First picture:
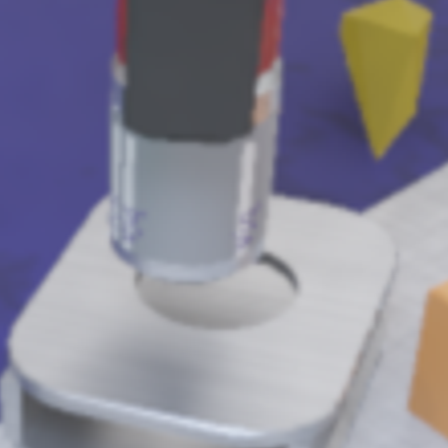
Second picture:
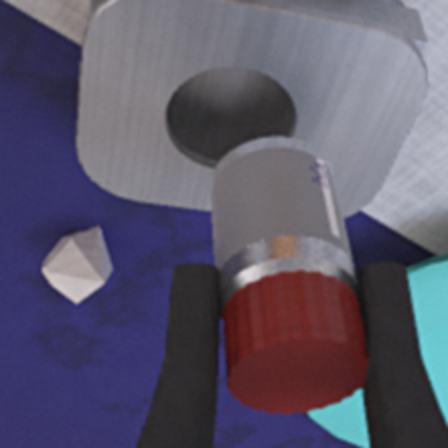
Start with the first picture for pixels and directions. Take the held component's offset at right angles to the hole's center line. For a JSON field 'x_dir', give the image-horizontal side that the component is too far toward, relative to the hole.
left
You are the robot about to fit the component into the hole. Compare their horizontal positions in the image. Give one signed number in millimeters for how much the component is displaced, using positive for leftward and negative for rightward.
+5 mm
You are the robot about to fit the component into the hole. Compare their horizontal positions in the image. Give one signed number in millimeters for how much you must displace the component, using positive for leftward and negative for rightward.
-5 mm
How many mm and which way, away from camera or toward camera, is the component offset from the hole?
7 mm toward the camera.
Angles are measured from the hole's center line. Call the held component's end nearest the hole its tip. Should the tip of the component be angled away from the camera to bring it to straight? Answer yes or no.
no
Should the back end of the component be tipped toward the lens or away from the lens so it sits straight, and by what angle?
Away from the lens, 3°
